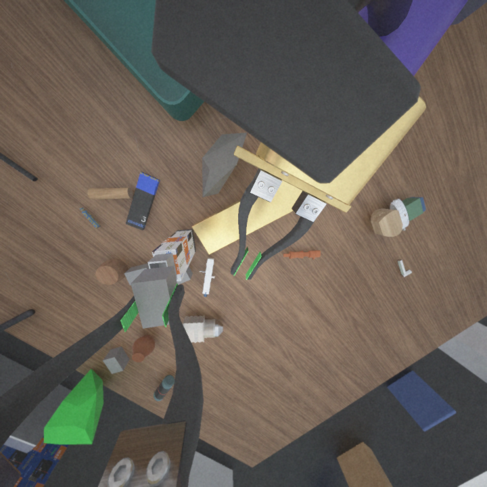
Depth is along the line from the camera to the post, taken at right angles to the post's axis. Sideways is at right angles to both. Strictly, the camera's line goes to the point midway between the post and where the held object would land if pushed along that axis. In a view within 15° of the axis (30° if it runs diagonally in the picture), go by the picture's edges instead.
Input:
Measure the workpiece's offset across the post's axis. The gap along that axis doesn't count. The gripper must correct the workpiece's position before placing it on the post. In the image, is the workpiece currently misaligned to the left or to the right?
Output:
To the right
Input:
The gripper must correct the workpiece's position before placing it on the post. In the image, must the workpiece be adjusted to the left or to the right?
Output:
To the left
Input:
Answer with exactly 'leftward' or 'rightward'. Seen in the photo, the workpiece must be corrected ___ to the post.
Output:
leftward
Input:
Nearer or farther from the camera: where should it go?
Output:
farther
